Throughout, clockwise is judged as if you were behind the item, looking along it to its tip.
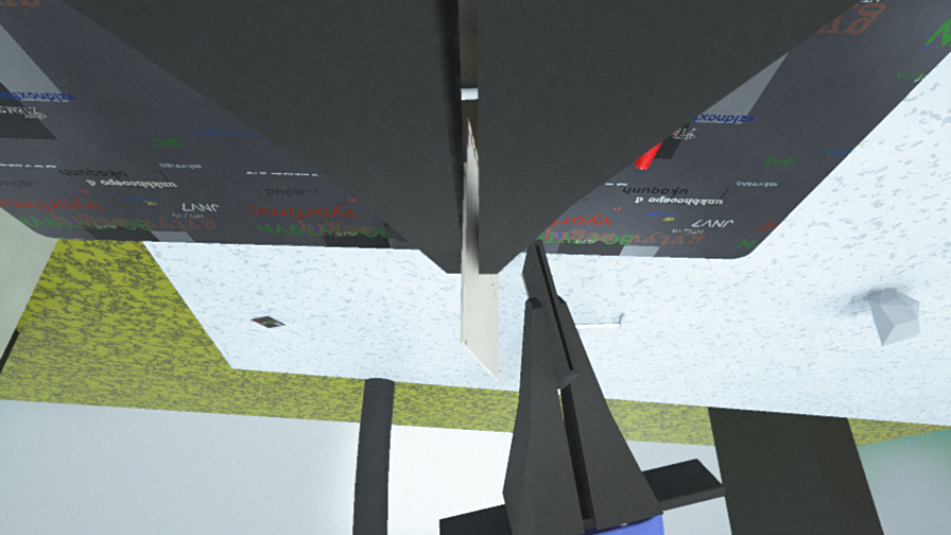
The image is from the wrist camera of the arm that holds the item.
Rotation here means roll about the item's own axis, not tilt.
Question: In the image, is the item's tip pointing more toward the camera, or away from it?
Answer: Away
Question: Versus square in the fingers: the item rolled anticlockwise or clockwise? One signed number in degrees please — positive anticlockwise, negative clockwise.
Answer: 0
